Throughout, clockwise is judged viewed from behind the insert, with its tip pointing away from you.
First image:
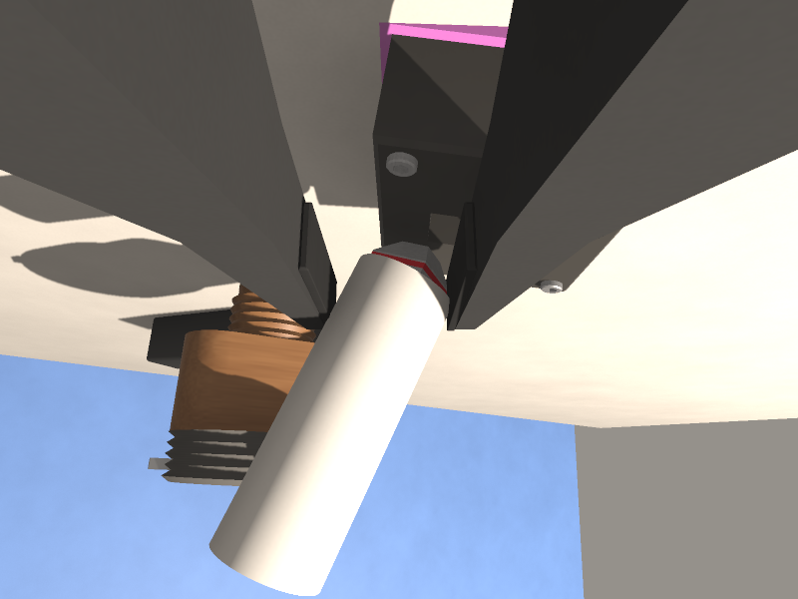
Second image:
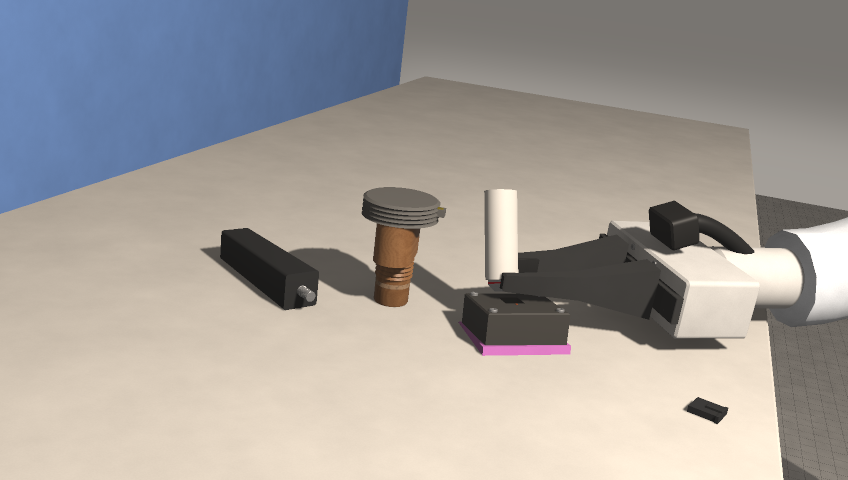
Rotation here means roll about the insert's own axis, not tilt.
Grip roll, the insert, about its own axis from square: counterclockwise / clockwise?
counterclockwise
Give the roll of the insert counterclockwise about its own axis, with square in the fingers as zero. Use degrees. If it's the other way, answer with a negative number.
28
